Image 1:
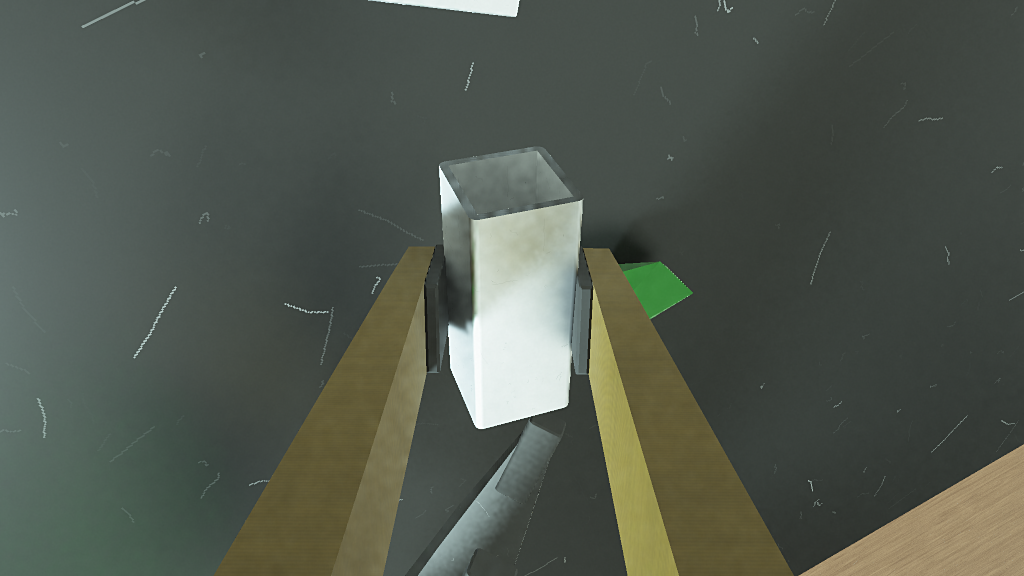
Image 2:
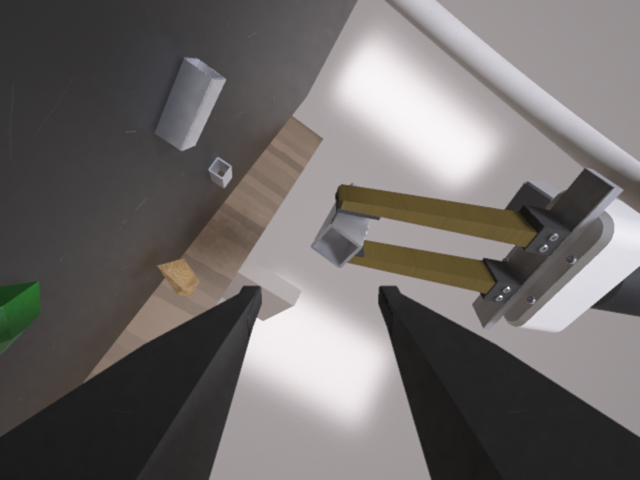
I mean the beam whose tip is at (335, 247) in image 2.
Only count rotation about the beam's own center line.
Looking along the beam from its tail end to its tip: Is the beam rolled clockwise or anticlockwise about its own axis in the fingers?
Anticlockwise

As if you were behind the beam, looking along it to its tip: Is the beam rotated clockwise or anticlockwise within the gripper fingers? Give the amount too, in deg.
Anticlockwise, 20 deg
